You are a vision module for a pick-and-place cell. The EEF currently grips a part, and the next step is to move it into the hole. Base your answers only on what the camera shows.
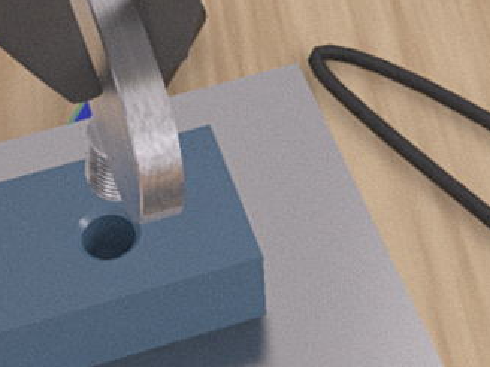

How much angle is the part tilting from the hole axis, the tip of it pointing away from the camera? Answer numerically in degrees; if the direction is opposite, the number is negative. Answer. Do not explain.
15

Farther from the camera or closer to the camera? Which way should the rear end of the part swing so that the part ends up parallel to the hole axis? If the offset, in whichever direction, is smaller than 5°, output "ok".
farther
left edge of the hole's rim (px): (80, 239)
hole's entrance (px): (107, 233)
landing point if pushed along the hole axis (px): (136, 275)
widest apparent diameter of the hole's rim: 55 px
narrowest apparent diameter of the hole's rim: 44 px
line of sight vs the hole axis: 37°

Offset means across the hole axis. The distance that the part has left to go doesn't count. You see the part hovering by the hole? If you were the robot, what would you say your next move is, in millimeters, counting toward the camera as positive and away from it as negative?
-10.6 mm

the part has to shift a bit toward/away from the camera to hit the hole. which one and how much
away, 10.6 mm
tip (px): (115, 175)

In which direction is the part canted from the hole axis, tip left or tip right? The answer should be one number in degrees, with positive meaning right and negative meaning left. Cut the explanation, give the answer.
-6
